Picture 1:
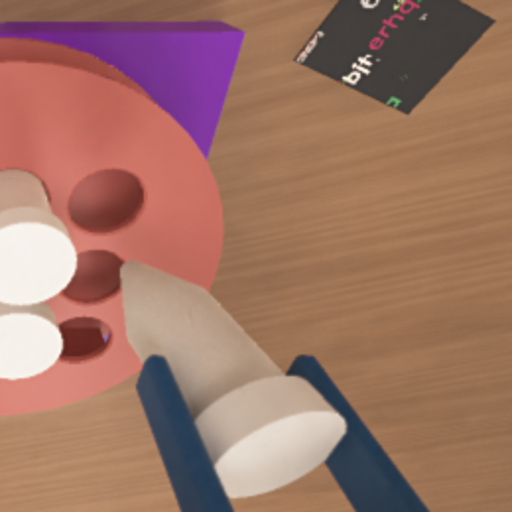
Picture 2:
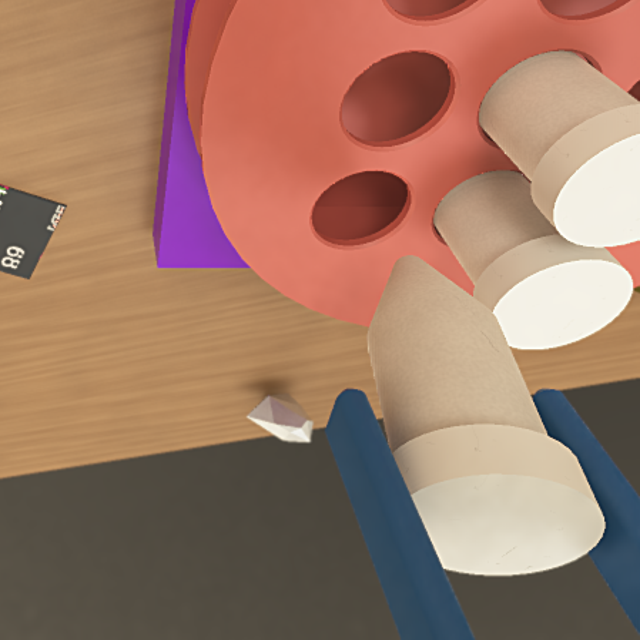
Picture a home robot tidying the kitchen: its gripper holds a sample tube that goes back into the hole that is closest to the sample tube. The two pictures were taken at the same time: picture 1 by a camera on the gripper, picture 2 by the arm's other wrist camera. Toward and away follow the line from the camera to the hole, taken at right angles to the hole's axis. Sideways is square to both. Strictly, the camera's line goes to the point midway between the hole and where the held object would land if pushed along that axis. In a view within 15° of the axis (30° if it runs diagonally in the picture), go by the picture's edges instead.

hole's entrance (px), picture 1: (106, 203)
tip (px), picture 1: (129, 268)
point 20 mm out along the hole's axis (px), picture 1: (124, 236)
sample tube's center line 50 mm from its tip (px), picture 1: (235, 404)
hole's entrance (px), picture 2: (361, 211)
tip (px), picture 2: (408, 265)
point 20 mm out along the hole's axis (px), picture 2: (389, 262)
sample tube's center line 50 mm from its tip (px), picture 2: (469, 456)
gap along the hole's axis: 28 mm
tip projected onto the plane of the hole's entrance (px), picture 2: (366, 192)
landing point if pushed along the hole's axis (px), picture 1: (104, 219)

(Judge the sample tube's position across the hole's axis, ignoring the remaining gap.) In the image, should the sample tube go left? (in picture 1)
No

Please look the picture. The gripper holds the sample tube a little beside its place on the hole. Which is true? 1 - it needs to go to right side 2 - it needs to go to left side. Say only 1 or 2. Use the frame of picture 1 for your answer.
1

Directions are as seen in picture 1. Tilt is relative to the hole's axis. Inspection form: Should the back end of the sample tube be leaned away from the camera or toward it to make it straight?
The back end should be leaned 7° toward the camera.

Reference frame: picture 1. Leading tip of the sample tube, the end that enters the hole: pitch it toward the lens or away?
Away

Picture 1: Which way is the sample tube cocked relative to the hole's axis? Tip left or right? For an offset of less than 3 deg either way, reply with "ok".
left

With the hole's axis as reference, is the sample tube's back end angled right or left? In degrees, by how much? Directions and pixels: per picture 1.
right, 8 deg

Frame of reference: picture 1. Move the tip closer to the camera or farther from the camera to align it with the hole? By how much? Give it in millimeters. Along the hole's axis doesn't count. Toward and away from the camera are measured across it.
closer, 6 mm

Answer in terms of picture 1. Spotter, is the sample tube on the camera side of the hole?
No

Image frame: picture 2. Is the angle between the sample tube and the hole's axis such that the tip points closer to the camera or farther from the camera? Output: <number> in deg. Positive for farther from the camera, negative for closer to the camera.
7

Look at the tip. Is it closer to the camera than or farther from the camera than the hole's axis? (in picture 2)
closer

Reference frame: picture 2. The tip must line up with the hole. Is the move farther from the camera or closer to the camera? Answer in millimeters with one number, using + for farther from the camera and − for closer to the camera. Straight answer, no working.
6
